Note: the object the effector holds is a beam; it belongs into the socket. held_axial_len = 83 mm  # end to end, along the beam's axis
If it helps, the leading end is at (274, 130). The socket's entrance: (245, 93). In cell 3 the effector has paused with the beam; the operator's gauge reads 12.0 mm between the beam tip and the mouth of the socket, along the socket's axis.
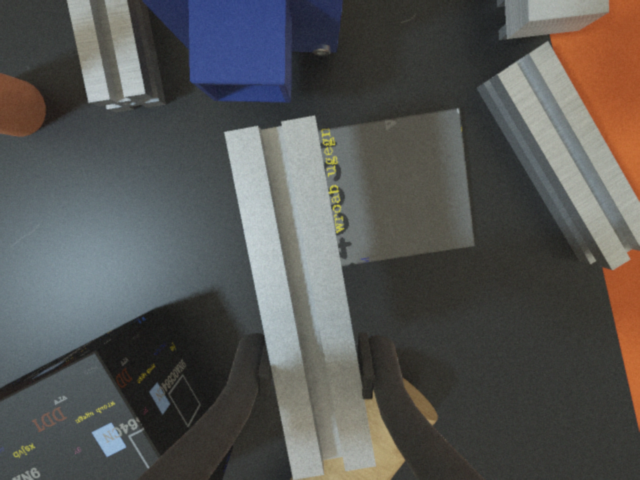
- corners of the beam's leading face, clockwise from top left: (224, 132), (314, 115), (315, 129), (241, 142)
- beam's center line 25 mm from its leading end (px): (293, 232)
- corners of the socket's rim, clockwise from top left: (198, 84), (278, 85), (285, 101), (217, 100)
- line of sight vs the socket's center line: 78 degrees
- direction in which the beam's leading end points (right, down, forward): [-0.17, -0.98, -0.11]
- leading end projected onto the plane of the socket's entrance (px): (274, 78)
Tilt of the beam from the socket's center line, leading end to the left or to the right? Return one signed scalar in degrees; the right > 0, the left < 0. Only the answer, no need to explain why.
-11
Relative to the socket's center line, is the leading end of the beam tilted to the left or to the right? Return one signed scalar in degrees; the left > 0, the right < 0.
11
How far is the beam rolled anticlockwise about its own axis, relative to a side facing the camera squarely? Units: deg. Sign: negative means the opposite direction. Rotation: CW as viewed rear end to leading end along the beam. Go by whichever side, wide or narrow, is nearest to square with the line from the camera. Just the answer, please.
5
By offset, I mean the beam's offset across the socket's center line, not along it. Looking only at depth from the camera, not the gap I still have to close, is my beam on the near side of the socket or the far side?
It's on the near side.
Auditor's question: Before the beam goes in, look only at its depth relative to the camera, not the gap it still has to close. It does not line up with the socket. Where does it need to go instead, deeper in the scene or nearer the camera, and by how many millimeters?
Deeper in the scene, 18.1 mm
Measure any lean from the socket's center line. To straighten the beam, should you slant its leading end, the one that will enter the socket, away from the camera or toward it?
toward
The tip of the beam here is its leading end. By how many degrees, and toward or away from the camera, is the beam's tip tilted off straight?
2 degrees, away from the camera.
